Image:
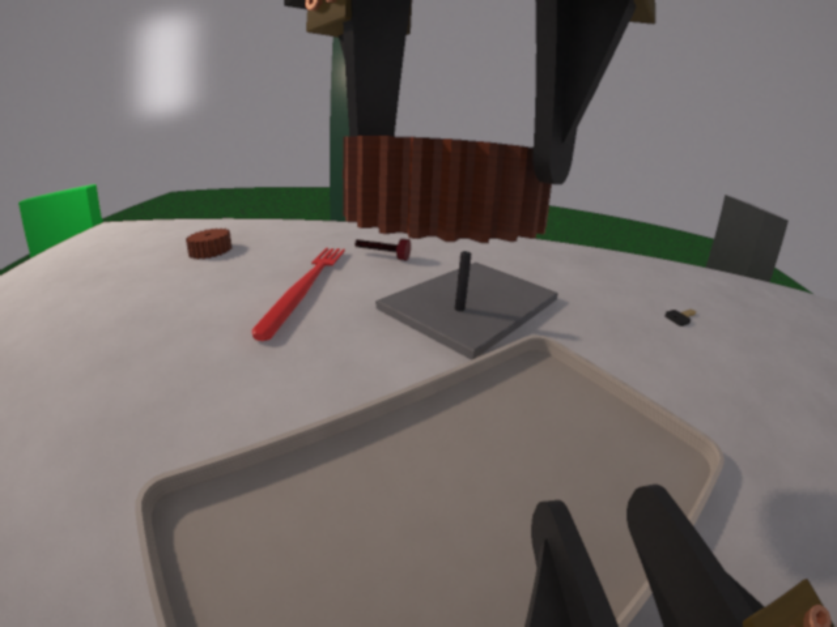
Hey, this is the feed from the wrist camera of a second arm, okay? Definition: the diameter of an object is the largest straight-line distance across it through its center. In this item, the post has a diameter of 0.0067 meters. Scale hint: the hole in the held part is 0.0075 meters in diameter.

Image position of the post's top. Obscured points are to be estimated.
(466, 252)
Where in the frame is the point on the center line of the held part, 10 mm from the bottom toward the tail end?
(447, 172)
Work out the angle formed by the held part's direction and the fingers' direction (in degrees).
0.0
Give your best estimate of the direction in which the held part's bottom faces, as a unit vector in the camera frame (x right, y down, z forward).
[-0.04, 0.89, 0.45]
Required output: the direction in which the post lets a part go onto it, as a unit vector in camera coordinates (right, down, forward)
[-0.05, 0.88, 0.48]
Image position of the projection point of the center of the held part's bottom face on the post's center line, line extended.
(474, 167)
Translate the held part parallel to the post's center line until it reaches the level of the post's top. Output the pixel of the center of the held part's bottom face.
(430, 384)
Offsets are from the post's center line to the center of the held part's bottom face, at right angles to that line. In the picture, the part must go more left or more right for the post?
More right
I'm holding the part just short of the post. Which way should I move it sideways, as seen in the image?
Right.
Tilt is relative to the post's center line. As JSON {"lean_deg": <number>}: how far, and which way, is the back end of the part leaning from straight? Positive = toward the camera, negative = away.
{"lean_deg": -1.9}
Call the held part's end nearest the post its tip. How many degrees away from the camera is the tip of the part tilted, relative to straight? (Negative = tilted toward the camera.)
-1.9°
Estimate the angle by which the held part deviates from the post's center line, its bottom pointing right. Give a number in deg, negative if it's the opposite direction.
0.8
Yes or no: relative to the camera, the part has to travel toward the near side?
No
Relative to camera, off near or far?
Near
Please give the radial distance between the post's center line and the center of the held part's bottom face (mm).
121
